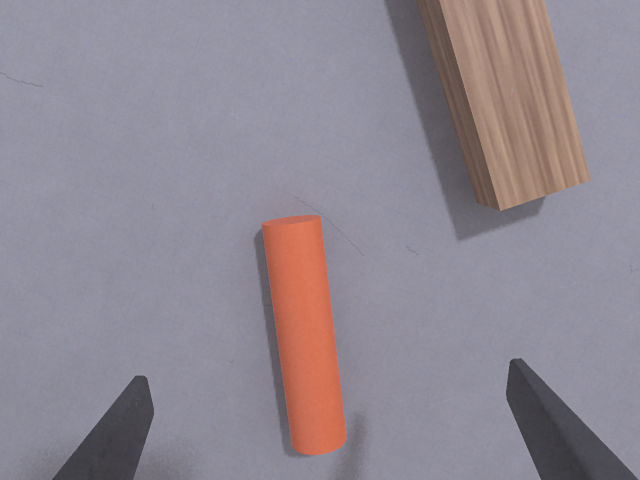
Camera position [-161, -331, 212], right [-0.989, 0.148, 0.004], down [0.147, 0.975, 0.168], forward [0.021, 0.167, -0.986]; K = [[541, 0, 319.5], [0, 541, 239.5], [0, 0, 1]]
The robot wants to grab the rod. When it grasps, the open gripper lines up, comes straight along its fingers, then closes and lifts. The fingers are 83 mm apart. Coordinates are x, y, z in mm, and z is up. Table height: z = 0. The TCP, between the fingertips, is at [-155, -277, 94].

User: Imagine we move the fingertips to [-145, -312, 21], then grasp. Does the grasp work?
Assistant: No

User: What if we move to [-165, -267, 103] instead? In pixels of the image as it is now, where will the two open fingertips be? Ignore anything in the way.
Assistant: [189, 450] and [568, 433]

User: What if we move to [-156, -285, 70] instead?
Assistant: [174, 327] and [477, 313]

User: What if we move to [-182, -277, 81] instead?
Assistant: [269, 356] and [595, 341]

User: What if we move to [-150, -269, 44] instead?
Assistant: [184, 349] and [438, 338]

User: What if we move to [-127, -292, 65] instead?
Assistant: [73, 311] and [368, 297]
